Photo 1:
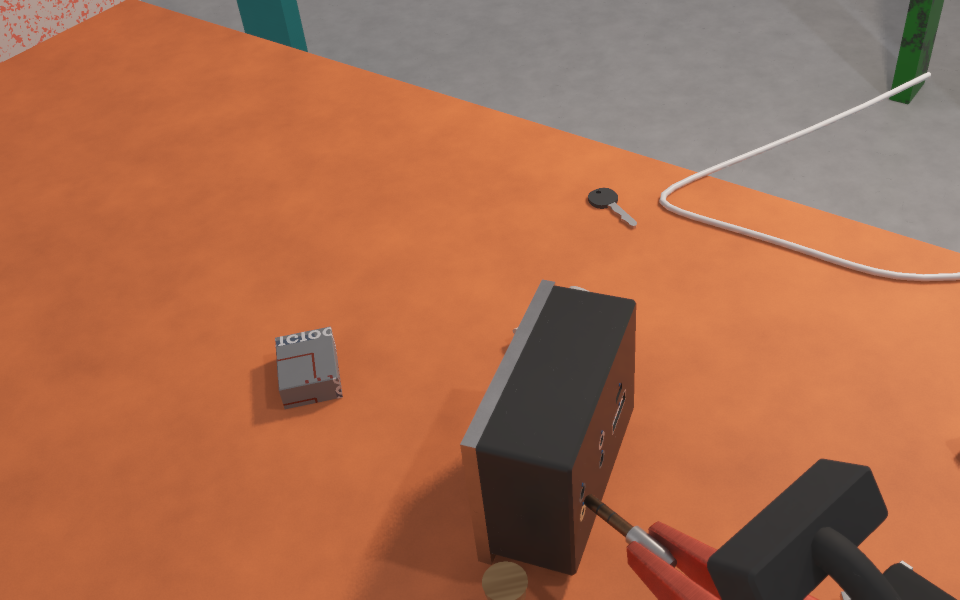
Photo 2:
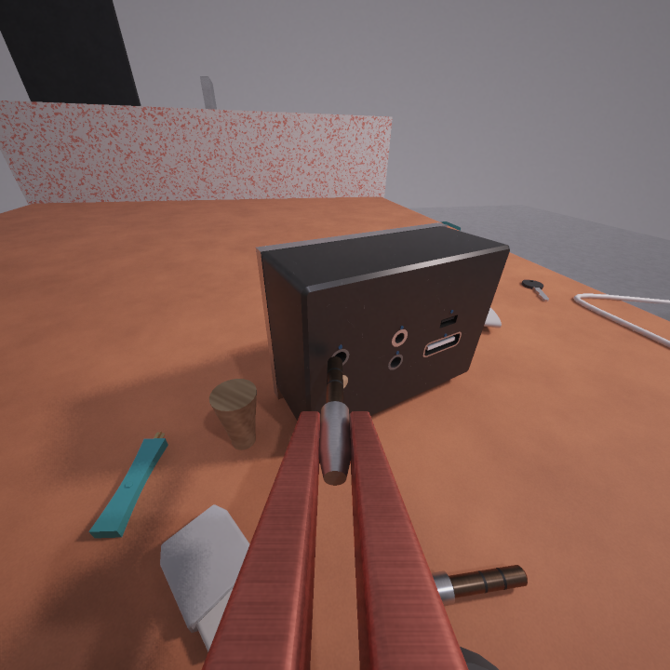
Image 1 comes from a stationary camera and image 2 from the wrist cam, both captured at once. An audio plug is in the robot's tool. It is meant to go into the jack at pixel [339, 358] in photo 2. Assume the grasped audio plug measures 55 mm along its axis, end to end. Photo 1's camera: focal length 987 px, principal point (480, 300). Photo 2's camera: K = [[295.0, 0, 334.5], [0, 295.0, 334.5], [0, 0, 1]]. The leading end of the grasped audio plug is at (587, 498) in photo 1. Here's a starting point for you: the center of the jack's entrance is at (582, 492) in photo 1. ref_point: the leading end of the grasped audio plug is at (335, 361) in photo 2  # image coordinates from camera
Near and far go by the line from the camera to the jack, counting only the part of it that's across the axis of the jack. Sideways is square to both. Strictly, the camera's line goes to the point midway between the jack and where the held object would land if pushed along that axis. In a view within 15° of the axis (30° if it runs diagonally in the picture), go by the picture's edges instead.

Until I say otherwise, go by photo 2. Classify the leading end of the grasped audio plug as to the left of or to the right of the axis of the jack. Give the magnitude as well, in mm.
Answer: left, 2.5 mm
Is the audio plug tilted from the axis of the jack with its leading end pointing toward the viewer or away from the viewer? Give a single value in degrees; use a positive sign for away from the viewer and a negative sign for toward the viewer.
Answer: 21
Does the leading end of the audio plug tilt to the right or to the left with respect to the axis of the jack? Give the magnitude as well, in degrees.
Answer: right, 22 deg
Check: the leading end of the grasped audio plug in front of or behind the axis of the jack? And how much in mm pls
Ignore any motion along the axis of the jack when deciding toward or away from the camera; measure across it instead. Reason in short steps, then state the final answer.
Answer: Photo 2: leading end at (335, 361), jack at (339, 358)
Photo 1: leading end at (587, 498), jack at (582, 492)
Let g be the gap along the axis, d the offset away from photo 2's camera, and s the offset to the right in photo 2
s ≈ -2.5 mm
In photo 2 it looks -0.4 mm out along the axis: 0.74 g + 0.67 d + 0.01 s = -0.4
In photo 1 it looks 2.9 mm out along the axis: 0.98 g + 0.19 d + 0.01 s = 2.9
Solving: g = 3.9 mm, d = -4.9 mm
=> in front, 4.9 mm
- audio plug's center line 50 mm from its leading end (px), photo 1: (664, 560)
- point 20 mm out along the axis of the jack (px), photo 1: (622, 502)
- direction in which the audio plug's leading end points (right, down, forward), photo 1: [-0.63, -0.42, 0.66]
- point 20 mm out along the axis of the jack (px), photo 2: (365, 385)
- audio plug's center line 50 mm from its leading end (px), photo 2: (335, 463)
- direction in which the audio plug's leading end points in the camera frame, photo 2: [0.00, -0.49, 0.87]
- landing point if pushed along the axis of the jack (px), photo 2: (330, 356)
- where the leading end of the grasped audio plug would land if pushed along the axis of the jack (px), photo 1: (579, 496)
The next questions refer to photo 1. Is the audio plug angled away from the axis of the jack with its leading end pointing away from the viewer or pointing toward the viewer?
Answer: away
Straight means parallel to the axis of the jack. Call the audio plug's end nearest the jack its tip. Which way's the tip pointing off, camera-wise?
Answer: Away from the camera.
